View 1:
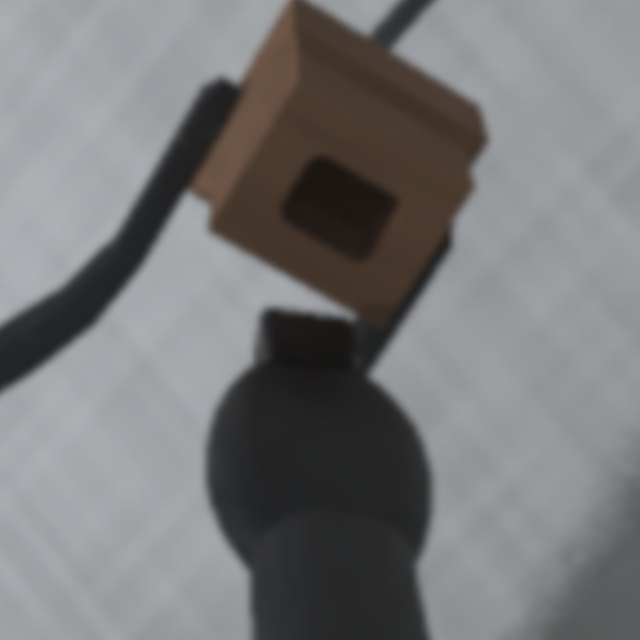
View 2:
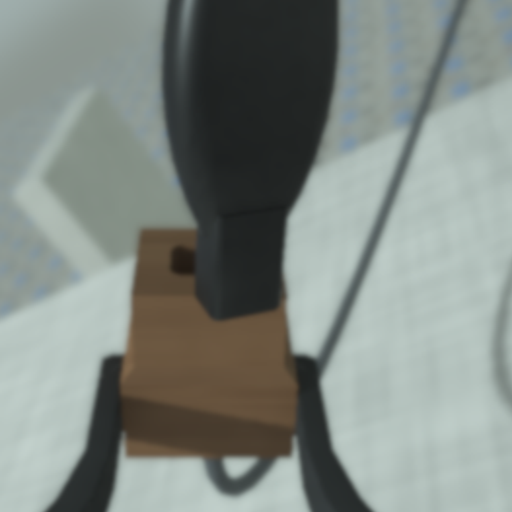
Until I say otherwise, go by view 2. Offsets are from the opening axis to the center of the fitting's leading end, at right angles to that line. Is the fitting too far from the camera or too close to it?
Too close to the camera, by 11.1 mm.
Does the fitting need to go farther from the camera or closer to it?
Farther from the camera, by 11.1 mm.
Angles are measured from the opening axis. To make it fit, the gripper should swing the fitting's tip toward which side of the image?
Right
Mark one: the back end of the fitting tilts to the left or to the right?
right
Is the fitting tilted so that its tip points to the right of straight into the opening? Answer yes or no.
no
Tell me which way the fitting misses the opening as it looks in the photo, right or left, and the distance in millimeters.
Right, 3.2 millimeters
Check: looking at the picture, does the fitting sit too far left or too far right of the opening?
Too far right
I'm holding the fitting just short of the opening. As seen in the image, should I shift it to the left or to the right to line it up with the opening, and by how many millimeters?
To the left, 3.2 mm
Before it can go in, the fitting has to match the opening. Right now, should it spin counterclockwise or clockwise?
clockwise
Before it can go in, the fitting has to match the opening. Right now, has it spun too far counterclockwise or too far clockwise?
counterclockwise
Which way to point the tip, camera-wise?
Away from the camera.
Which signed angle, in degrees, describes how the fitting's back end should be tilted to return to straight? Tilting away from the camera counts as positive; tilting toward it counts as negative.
-2°
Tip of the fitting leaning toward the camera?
Yes
